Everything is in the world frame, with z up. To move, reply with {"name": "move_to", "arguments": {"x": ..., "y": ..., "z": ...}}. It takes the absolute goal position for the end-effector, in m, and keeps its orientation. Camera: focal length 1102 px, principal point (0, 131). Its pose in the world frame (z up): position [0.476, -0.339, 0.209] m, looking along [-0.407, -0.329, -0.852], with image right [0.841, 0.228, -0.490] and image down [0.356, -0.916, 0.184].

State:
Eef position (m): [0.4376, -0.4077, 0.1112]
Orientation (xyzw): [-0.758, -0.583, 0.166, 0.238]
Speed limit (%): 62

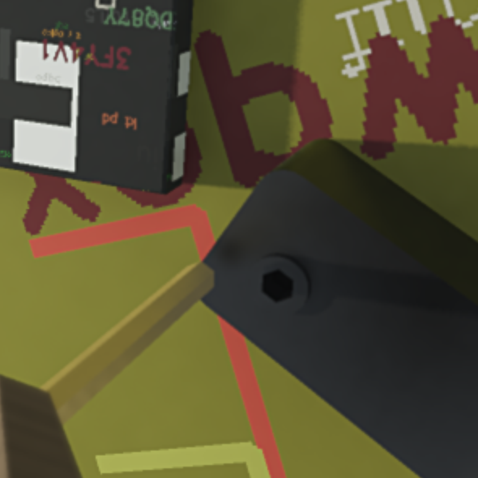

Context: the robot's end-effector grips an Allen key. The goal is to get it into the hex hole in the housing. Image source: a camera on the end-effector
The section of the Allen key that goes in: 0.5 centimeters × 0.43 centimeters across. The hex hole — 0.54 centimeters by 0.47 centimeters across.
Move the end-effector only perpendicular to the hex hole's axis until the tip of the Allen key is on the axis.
{"name": "move_to", "arguments": {"x": 0.4480, "y": -0.4062, "z": 0.1112}}
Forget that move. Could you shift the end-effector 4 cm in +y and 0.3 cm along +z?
{"name": "move_to", "arguments": {"x": 0.4376, "y": -0.3677, "z": 0.1142}}
